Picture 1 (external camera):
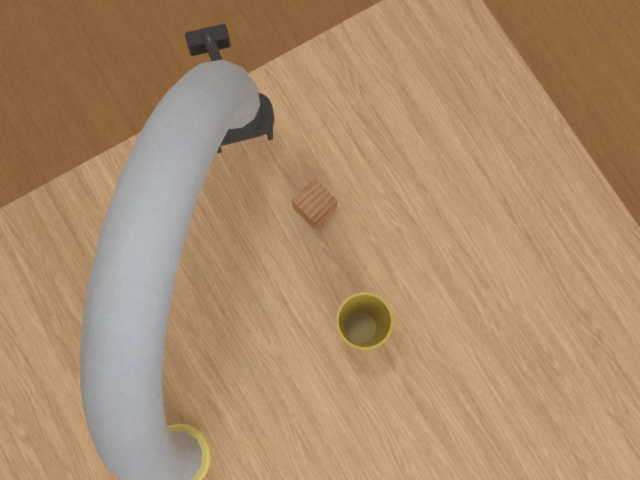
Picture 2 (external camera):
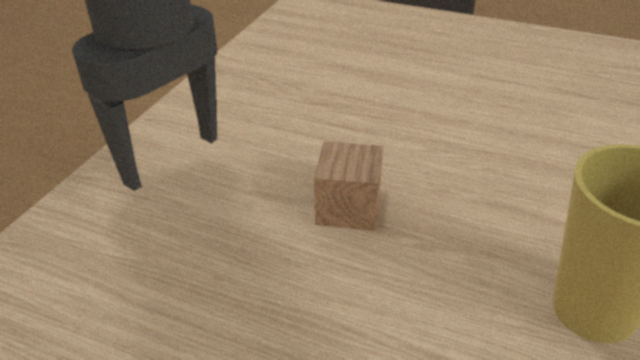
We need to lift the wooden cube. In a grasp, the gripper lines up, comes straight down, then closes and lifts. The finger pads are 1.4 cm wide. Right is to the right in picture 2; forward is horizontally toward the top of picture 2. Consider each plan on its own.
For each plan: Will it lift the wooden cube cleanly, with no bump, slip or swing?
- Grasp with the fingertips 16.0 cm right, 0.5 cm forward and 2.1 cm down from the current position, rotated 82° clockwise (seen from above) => No.
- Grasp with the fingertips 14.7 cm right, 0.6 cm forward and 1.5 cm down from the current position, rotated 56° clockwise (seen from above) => Yes.
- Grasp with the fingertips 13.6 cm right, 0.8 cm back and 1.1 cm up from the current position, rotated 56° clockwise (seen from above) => No.
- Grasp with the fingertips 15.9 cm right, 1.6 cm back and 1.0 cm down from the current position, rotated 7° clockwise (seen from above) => No.
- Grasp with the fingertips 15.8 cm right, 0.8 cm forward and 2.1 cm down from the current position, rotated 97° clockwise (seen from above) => No.
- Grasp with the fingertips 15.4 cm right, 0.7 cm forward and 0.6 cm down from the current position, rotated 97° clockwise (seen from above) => No.
